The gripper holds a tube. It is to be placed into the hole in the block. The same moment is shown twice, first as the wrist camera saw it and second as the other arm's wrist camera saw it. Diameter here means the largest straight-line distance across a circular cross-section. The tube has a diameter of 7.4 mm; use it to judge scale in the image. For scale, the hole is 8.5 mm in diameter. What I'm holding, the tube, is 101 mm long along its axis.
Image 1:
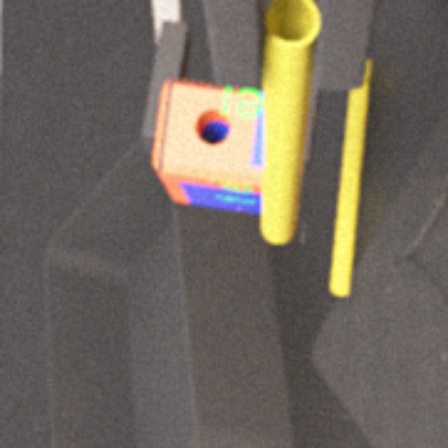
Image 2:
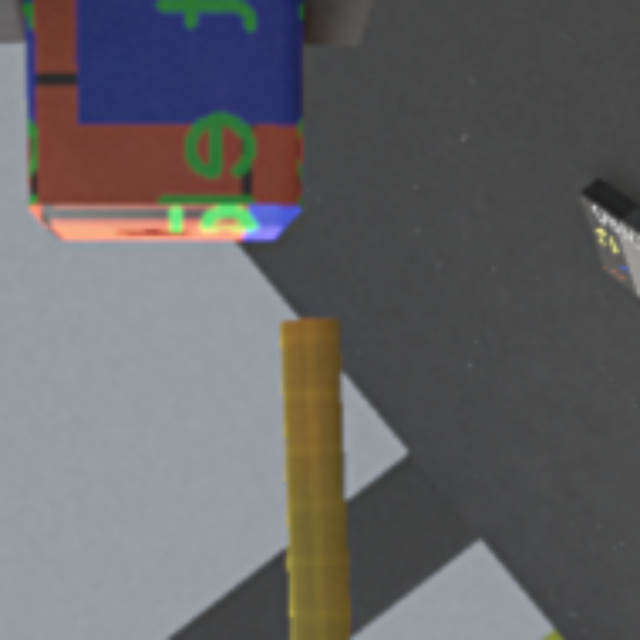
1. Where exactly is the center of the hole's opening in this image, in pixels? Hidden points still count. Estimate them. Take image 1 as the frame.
[212, 127]

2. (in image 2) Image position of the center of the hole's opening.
[154, 232]

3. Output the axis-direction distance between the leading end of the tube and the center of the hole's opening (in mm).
9 mm

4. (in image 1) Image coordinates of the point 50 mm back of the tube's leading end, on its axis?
[283, 150]

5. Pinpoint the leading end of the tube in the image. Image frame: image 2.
[309, 321]

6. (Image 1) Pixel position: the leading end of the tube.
[279, 226]

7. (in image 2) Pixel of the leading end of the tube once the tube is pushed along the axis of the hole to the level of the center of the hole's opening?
[310, 247]

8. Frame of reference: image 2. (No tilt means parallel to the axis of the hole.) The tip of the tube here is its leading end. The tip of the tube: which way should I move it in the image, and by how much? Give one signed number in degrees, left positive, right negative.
-3°

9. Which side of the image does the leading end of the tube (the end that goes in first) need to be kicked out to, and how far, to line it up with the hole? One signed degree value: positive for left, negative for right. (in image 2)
-3°

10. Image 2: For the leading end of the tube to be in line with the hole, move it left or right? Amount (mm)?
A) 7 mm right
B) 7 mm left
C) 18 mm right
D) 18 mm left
D

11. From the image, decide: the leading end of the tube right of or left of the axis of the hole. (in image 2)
Right

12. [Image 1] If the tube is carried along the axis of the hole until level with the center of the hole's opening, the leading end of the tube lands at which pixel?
[280, 233]

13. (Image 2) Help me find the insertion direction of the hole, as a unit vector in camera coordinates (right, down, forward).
[0.00, -0.98, -0.17]

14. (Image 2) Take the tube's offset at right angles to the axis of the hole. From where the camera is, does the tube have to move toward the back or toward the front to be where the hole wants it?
front

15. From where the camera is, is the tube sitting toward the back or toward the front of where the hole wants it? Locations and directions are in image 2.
back

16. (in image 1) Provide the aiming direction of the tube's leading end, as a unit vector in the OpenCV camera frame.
[-0.06, 0.04, 1.00]

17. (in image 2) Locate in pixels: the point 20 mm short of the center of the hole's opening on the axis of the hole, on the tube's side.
[155, 422]

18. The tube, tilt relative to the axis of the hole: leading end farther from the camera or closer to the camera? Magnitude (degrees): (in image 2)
Farther, 5°

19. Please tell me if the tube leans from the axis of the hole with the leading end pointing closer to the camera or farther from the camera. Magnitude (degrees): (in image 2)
Farther, 5°

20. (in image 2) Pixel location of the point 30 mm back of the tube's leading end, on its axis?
[318, 568]
